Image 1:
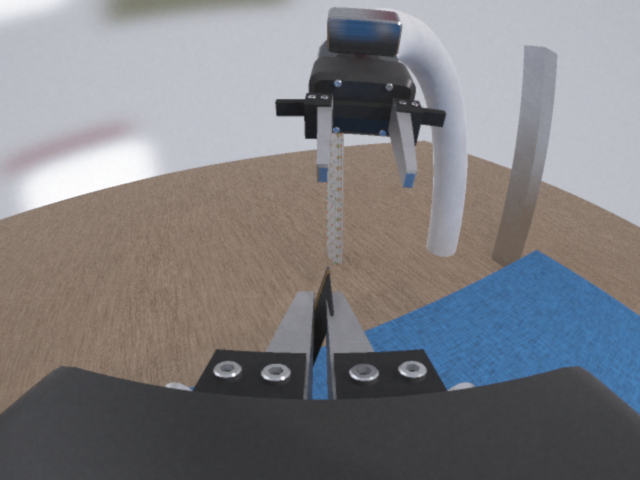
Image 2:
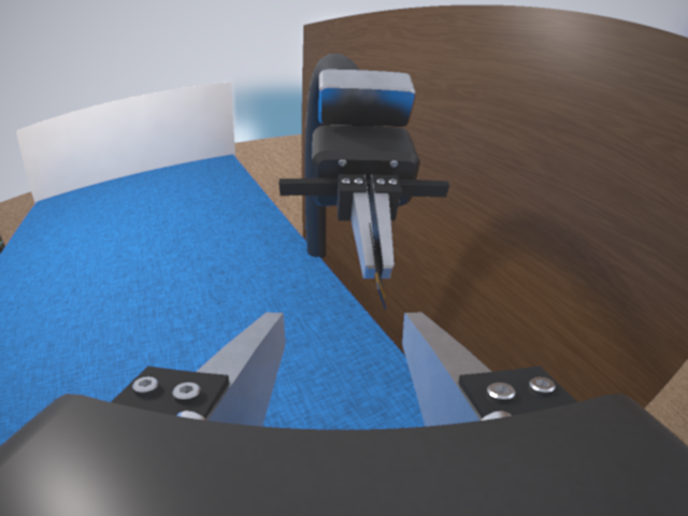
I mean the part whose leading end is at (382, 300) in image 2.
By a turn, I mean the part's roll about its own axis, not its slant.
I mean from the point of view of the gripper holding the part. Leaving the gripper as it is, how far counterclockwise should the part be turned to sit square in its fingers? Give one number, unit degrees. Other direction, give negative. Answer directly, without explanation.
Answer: 18
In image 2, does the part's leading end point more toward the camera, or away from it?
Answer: Toward
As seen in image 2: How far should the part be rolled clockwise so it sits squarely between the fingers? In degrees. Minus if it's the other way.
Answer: 18
